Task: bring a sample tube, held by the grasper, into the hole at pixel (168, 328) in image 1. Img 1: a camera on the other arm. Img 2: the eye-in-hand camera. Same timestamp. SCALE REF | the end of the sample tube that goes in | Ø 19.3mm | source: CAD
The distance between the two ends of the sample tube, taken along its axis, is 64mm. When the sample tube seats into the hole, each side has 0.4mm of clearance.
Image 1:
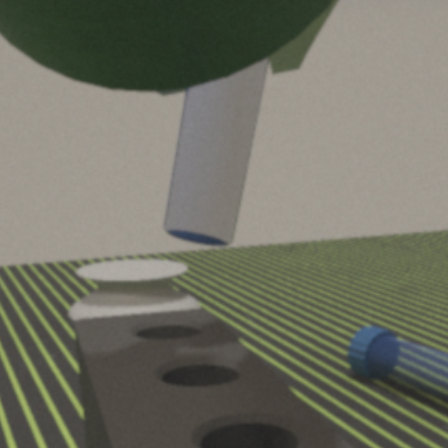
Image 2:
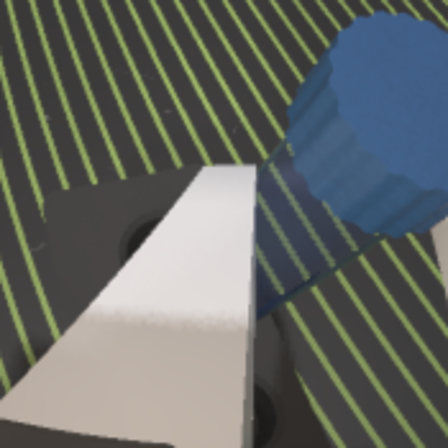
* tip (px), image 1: (197, 238)
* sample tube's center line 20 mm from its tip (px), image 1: (211, 163)
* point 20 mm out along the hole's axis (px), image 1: (164, 264)
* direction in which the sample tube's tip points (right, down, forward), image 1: [-0.22, 0.92, 0.33]
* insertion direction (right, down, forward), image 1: [0.00, 0.94, 0.34]
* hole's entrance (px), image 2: (168, 252)
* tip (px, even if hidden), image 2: (233, 276)
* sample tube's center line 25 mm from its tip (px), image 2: (286, 231)
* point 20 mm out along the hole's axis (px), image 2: (170, 221)
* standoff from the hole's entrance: 3.0 cm
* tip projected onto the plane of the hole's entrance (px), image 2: (218, 313)
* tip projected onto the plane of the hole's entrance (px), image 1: (201, 342)
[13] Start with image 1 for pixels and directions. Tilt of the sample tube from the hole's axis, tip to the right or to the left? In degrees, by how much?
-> 13° left
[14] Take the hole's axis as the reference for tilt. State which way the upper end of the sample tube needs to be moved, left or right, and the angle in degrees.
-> Left, 13 degrees
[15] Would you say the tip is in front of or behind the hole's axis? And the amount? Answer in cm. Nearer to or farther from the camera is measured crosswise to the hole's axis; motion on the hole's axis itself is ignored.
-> 1.6 cm in front
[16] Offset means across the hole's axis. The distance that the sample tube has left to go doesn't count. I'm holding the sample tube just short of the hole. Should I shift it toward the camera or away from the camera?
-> I should shift it away from the camera.
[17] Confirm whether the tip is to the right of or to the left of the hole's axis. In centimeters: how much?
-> 1.0 cm right
